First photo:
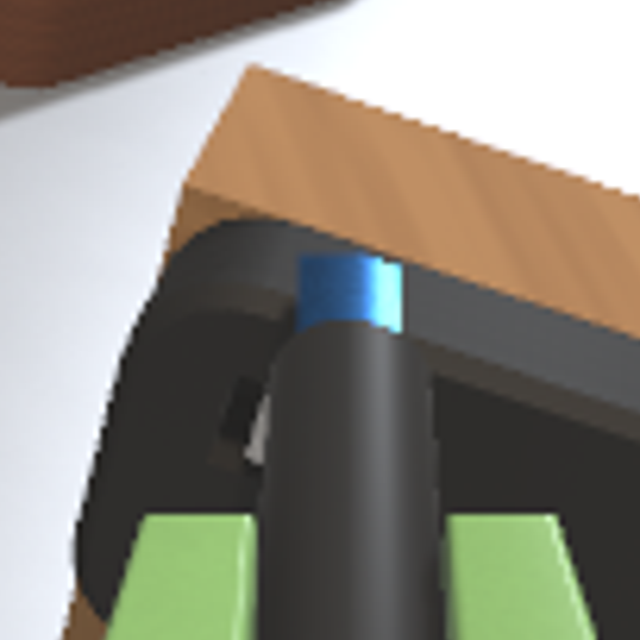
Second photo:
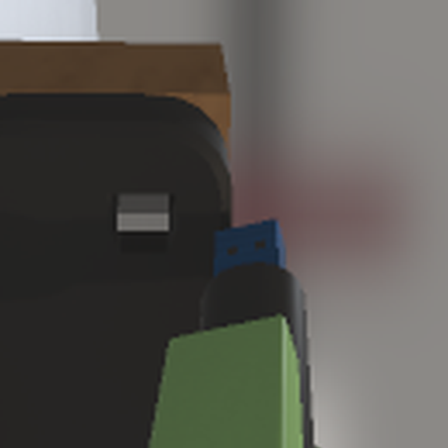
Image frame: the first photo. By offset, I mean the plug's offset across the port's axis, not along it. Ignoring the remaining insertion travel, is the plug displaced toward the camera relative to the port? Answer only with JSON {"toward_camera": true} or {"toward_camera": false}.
{"toward_camera": true}

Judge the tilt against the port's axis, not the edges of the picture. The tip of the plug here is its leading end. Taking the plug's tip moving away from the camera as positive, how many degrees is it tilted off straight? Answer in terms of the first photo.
-3.5°

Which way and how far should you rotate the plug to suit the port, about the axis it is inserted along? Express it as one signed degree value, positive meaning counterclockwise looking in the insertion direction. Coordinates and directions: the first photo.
-16.4°

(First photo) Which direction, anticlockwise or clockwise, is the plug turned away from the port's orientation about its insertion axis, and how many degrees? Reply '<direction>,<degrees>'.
anticlockwise,16.4

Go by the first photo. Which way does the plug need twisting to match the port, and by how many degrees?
Clockwise, 16.4°

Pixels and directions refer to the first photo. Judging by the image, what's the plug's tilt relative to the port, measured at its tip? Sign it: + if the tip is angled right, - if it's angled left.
-9.3°

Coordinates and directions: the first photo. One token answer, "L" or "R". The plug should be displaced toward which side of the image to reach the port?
L
